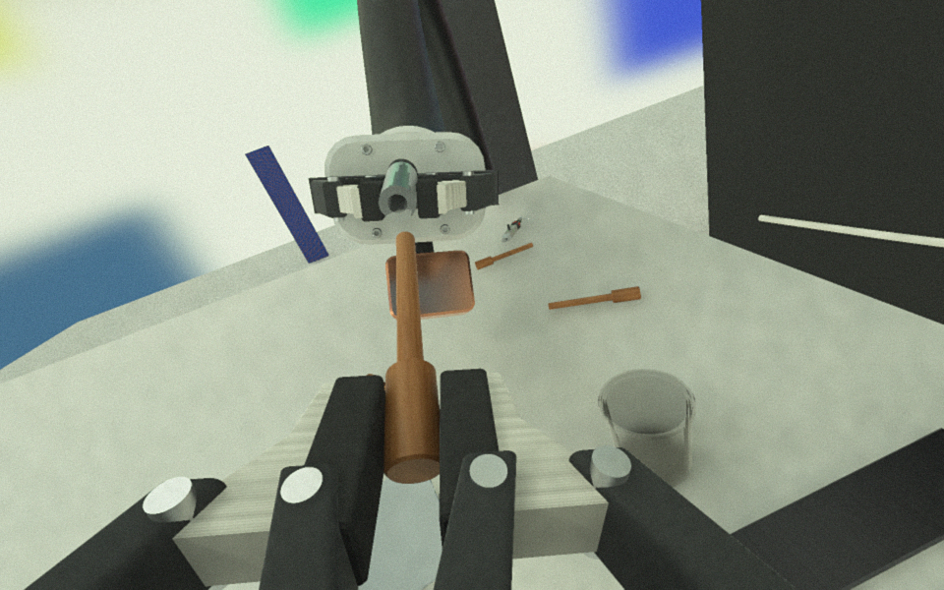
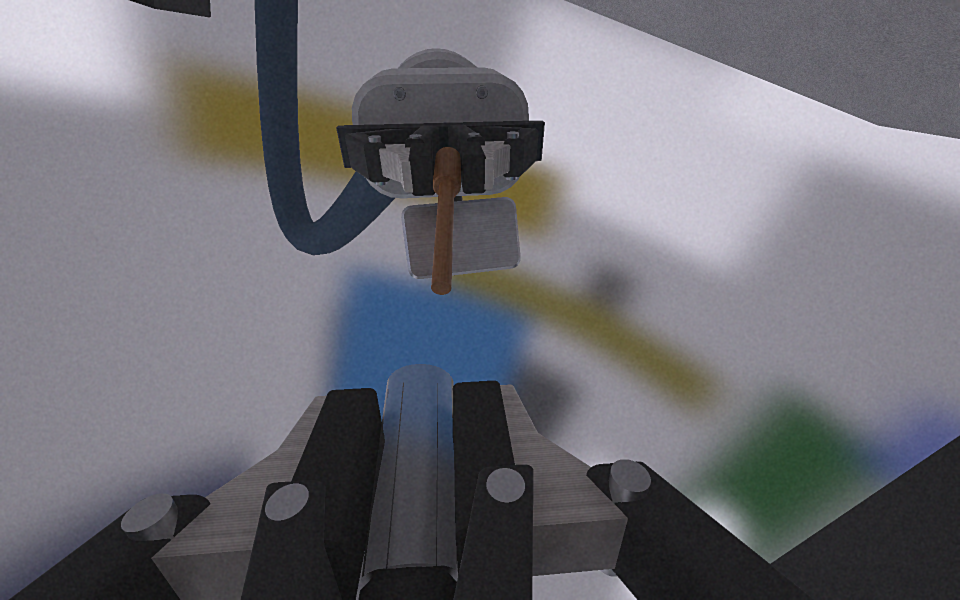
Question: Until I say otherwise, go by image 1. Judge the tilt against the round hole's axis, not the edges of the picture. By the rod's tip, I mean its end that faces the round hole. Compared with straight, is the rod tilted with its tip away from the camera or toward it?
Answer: It's tilted with its tip toward the camera.

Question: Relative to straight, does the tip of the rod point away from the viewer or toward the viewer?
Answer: toward

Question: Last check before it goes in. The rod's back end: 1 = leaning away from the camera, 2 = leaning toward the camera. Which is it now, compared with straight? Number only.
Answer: 1

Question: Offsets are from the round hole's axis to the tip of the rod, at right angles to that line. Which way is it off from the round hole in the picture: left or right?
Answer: Right

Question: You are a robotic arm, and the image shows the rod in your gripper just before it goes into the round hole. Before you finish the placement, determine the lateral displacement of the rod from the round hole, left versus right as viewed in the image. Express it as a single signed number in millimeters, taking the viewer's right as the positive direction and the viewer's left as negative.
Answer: +3.8 mm

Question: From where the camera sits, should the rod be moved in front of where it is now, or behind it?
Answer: behind

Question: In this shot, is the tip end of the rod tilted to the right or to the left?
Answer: It's tilted to the left.

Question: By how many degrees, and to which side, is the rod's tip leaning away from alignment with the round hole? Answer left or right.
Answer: 5 degrees, left

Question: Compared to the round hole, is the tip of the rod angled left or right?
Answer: Left.
